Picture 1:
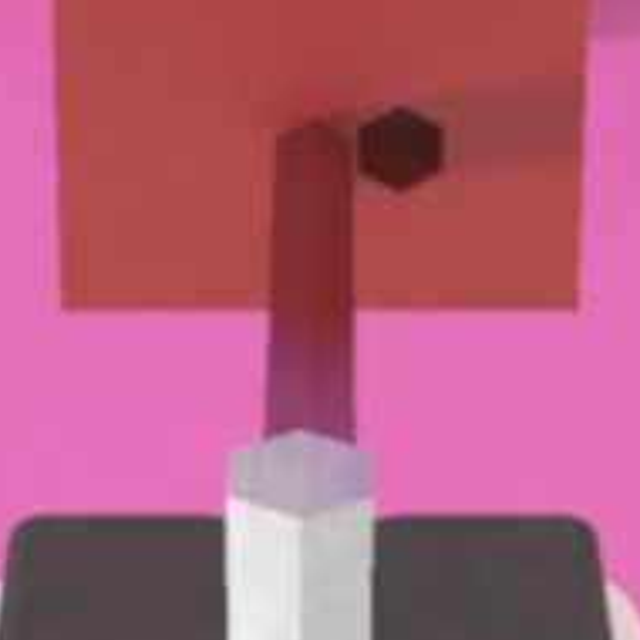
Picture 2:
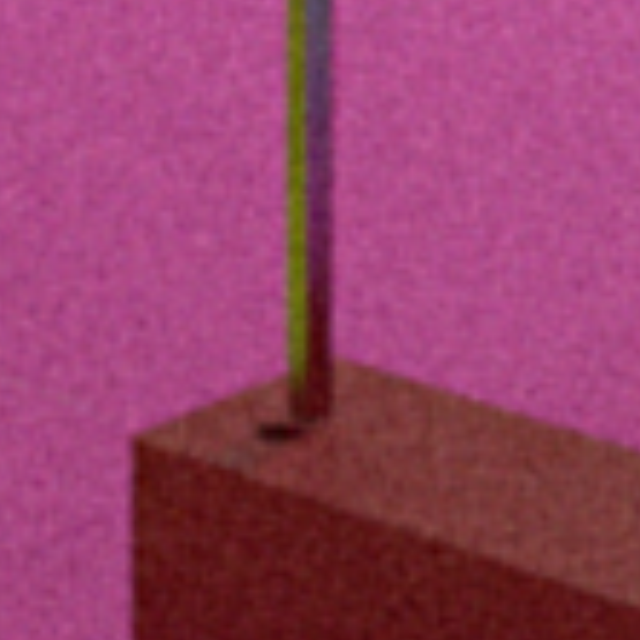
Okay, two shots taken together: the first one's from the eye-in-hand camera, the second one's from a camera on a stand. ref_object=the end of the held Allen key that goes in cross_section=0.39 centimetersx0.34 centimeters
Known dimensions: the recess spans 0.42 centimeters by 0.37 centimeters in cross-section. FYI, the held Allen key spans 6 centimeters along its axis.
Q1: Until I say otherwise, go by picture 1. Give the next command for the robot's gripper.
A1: Shift the held Allen key 3.8 mm to the right. Then guide it straight in.
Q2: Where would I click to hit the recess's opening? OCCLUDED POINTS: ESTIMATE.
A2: (401, 151)
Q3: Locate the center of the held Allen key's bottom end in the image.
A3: (313, 155)
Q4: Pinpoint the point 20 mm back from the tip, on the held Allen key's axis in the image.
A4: (310, 391)
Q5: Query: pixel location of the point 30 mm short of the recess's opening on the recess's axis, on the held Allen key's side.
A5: (426, 517)
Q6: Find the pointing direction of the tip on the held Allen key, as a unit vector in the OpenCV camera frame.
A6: [0.01, -0.34, 0.94]
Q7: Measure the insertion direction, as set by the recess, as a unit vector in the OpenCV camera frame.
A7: [0.00, -0.32, 0.95]
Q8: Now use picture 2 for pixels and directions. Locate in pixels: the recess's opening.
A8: (279, 431)
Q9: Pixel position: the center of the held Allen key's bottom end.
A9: (311, 415)
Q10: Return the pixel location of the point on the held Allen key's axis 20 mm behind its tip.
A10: (311, 164)
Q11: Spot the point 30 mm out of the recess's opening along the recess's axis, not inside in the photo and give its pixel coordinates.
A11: (282, 51)
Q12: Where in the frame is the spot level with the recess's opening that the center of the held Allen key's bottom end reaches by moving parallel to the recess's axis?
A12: (311, 417)
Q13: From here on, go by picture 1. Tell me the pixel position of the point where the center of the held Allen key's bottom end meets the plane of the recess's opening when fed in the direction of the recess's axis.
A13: (313, 154)
